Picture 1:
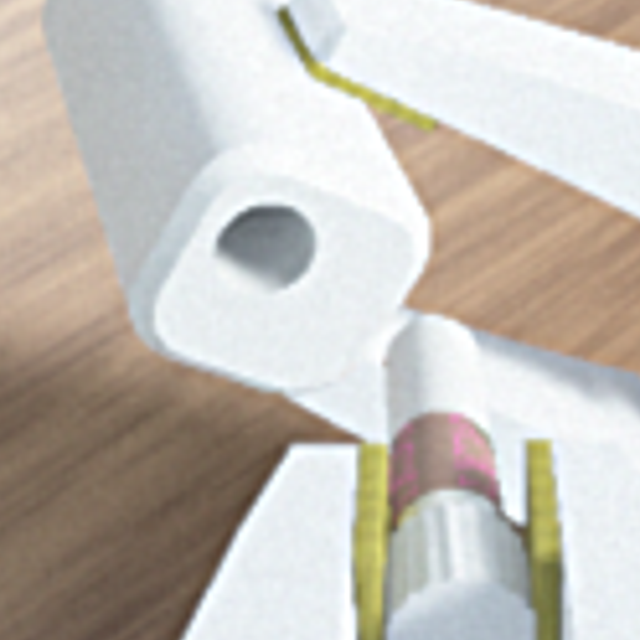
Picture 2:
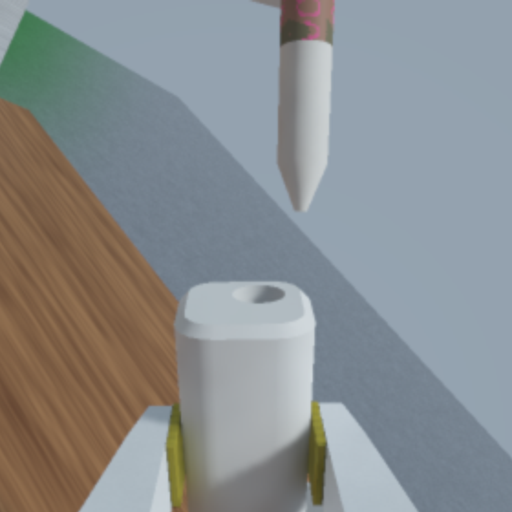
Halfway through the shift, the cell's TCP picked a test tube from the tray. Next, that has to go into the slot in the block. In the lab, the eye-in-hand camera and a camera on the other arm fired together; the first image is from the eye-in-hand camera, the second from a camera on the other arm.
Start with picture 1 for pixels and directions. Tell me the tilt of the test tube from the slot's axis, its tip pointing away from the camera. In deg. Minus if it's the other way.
14.8
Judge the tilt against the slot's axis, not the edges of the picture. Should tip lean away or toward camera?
toward
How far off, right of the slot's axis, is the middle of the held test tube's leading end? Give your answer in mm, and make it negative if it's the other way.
12
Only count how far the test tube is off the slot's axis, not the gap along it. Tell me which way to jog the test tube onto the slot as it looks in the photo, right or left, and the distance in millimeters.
Left, 12 millimeters
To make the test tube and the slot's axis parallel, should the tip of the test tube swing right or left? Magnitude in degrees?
9.5 degrees left
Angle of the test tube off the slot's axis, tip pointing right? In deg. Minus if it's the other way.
9.5
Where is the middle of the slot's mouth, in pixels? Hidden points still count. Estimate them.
(265, 250)
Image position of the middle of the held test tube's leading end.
(426, 324)
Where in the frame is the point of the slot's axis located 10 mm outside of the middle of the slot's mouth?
(288, 303)
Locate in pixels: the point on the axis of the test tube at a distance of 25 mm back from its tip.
(440, 448)
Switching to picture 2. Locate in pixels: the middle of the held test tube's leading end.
(300, 211)
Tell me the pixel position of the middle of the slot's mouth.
(259, 293)
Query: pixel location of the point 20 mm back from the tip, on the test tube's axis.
(304, 90)
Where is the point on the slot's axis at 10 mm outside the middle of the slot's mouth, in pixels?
(259, 246)
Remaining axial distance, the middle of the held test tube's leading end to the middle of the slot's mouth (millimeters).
19 mm
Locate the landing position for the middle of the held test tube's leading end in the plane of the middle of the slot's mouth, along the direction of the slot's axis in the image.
(297, 309)
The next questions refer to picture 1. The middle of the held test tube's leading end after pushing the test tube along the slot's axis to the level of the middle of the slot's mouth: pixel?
(374, 223)
